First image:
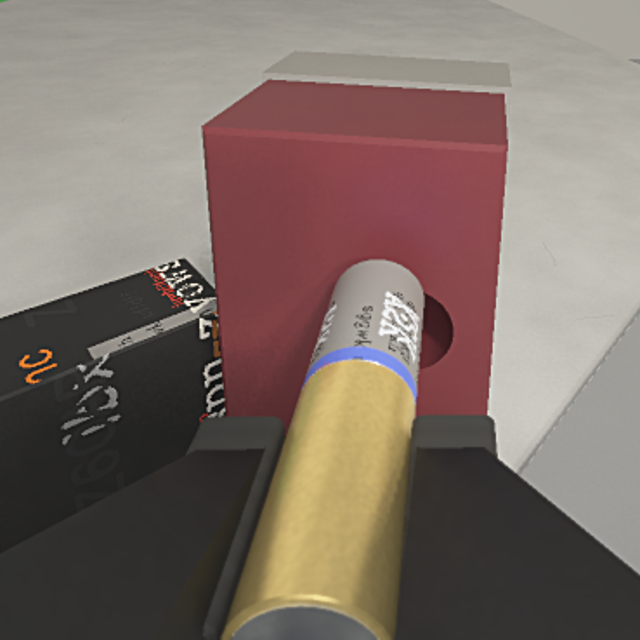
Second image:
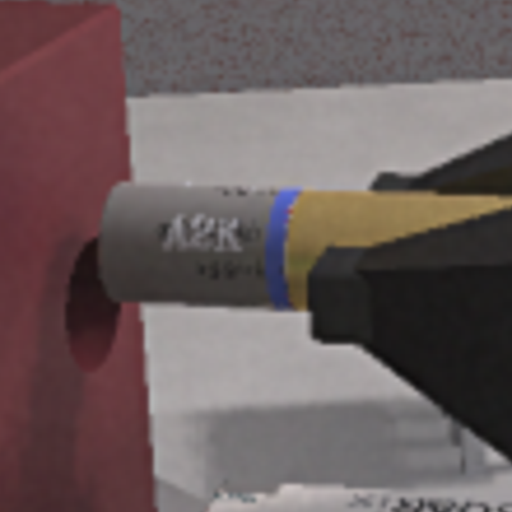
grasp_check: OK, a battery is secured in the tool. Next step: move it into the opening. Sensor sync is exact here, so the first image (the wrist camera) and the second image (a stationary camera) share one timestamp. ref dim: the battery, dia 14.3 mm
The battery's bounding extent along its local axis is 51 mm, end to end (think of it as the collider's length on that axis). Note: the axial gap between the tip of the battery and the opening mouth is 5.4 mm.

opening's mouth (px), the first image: (405, 330)
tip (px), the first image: (379, 298)
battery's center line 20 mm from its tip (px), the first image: (360, 390)
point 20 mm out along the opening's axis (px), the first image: (386, 420)
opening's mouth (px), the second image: (94, 305)
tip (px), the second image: (117, 242)
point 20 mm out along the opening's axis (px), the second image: (247, 317)
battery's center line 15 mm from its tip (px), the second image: (237, 247)
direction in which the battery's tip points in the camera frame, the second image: [-0.93, -0.04, 0.37]
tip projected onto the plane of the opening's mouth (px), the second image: (75, 239)
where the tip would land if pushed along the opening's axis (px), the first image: (384, 279)
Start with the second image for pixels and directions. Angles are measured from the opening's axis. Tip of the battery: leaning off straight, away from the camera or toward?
Toward
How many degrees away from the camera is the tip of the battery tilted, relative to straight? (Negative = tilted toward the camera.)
-3°
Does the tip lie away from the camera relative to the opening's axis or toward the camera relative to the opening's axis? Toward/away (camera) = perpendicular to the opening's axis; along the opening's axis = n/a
toward
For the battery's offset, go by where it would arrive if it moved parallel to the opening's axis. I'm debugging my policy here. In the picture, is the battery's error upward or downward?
Upward
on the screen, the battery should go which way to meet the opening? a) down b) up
a
